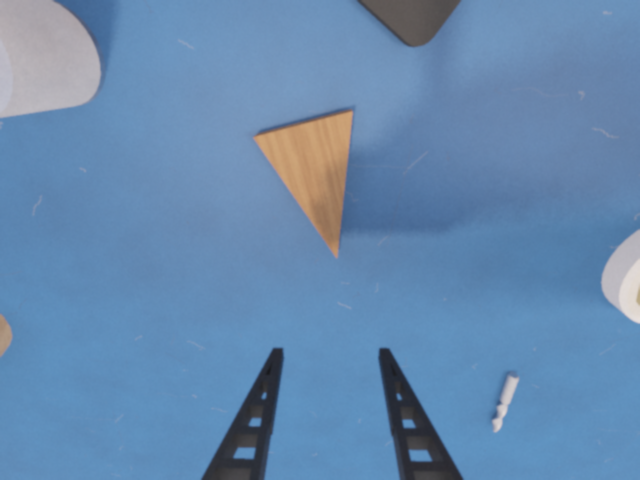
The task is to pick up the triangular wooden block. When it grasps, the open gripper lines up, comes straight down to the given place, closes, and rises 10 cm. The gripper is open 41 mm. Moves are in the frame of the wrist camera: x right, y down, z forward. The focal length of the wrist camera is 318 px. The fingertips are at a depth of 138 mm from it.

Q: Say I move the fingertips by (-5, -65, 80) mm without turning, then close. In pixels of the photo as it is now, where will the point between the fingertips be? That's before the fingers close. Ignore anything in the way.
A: (319, 216)

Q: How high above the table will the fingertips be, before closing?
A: 6 mm

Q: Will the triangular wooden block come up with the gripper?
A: Yes.
